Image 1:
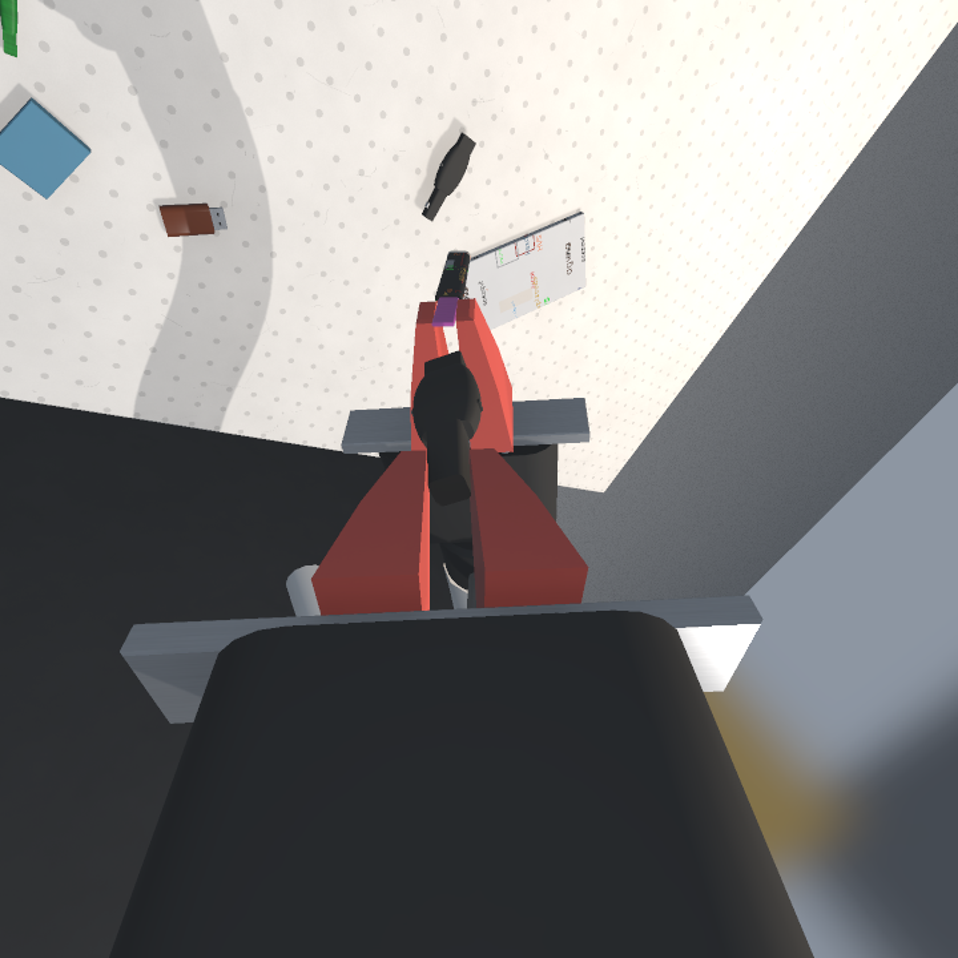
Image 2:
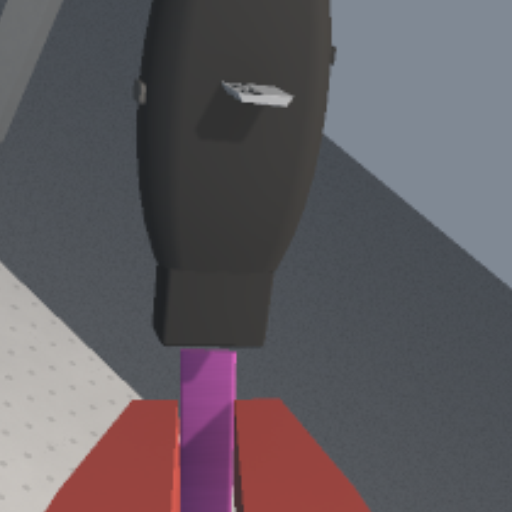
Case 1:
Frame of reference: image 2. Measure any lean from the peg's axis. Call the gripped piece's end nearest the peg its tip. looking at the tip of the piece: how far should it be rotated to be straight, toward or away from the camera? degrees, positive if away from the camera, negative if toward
-3°
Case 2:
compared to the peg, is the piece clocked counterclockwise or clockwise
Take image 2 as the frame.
counterclockwise
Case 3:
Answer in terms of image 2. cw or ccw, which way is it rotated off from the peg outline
ccw
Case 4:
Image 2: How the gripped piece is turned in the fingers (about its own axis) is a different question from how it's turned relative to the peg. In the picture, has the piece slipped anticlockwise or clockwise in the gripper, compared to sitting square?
anticlockwise
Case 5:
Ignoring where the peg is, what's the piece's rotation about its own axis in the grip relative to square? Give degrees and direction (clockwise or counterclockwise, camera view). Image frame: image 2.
19° counterclockwise
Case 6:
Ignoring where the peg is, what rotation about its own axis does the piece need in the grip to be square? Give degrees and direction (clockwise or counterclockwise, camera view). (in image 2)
19° clockwise
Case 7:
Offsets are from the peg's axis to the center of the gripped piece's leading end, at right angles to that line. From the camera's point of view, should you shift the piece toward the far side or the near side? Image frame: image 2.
The far side
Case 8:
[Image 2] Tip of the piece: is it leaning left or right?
Left.
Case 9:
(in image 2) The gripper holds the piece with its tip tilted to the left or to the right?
The tip is tilted to the left.
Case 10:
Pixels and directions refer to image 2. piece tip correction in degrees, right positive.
5
